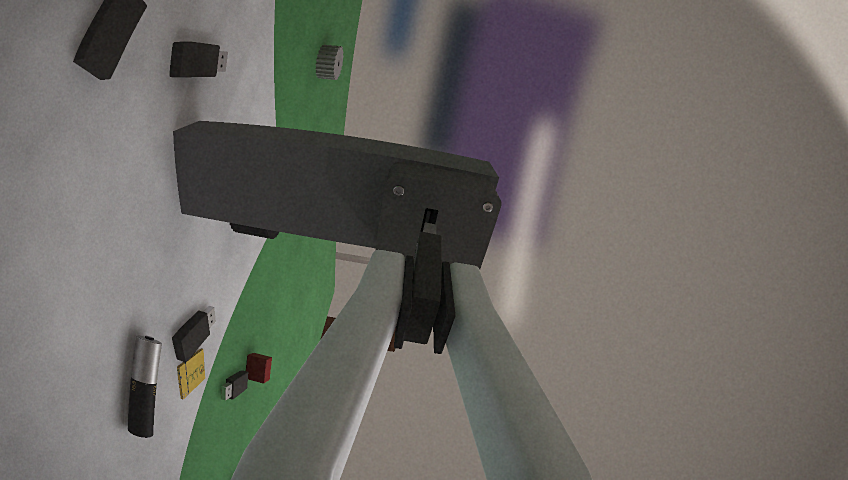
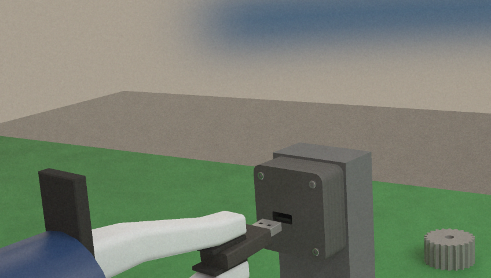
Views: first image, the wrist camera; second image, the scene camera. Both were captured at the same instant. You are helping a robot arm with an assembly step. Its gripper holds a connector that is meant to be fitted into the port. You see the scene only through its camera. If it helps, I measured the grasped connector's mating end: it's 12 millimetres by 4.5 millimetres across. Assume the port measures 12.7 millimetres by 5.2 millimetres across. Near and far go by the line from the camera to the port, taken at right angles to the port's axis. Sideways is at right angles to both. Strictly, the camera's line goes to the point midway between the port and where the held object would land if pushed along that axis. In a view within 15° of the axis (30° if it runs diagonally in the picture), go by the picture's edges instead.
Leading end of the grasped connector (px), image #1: (427, 236)
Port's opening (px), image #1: (428, 223)
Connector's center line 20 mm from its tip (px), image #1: (424, 267)
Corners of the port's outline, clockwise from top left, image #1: (425, 207), (438, 210), (432, 237), (419, 235)
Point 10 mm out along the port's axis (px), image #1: (429, 235)
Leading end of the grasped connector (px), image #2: (272, 224)
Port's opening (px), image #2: (282, 217)
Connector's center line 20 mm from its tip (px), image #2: (247, 238)
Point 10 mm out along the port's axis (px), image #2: (270, 223)
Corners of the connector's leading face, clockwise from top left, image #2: (262, 218), (281, 222), (282, 230), (263, 226)
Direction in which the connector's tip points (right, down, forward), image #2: [0.63, -0.27, 0.73]
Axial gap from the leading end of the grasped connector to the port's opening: 10 mm
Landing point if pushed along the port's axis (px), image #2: (283, 218)
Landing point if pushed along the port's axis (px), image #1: (427, 225)

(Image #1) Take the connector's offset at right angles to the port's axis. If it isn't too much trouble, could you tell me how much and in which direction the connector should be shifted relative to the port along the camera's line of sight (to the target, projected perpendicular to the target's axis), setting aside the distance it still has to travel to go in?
1 mm toward the camera

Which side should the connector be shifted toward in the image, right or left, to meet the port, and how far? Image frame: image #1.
Right, 1 mm

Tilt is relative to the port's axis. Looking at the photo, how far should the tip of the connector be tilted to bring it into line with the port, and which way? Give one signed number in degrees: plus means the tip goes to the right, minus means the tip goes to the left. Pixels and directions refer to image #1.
-3°

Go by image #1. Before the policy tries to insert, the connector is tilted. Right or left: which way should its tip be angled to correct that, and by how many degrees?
Left, 3 degrees

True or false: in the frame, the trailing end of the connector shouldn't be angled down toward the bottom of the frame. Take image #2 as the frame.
True
